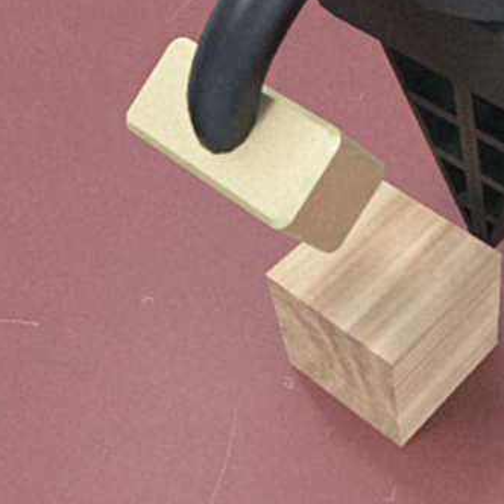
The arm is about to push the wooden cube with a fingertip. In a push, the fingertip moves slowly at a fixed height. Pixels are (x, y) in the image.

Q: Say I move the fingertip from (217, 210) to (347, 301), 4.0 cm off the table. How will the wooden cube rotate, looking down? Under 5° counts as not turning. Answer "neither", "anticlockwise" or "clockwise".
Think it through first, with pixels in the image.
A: In the image, it goes mostly right.
The center of mass is at (389, 311). Projected to the push's height, it's at (386, 286).
The push's line passes below the center of mass.
Pushing right, below the center of mass, turns it counterclockwise.
Answer: anticlockwise
